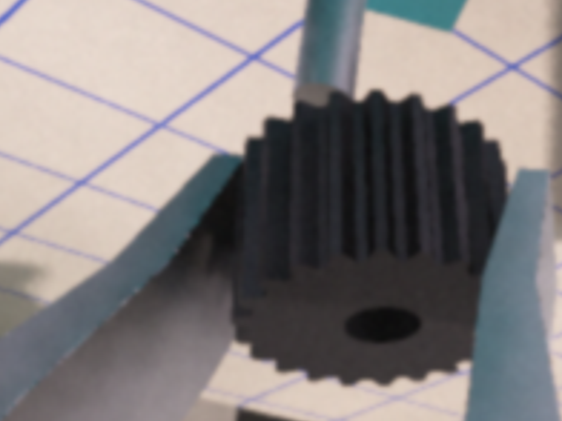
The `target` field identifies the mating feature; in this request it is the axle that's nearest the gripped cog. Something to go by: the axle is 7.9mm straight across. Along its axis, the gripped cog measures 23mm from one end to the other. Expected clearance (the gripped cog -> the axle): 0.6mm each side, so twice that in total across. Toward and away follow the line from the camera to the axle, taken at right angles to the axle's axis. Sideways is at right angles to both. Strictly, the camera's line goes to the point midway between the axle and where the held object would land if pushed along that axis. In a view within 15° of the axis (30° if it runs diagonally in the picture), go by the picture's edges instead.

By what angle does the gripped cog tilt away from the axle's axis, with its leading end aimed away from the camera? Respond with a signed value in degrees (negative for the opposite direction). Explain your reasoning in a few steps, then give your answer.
If it were straight, the gripped cog would be seen about 59° from end-on
It's seen about 53° from end-on
Its rear end leans 59 - 53 = 6° closer to the camera, so its leading end points farther from the camera
Answer: 6
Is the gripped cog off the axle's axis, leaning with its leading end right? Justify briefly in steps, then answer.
Leading end at (377, 172)
20 mm back along its center line: (382, 302)
If it were straight, that would be at (363, 310)
The difference has a component of 16.9 px right
At about 8.55 px/mm, that's 16.9 / 8.55 = 2.0 mm
Its rear end leans asin(2.0 / 20) = 6° that way, so its leading end points left
Answer: No
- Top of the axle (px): (323, 100)
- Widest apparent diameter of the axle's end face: 63 px
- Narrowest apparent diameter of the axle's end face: 33 px
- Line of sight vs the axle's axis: 56°
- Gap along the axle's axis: 10.9 mm
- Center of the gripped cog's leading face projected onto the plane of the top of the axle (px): (384, 105)
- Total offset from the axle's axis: 8.0 mm
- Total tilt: 9°
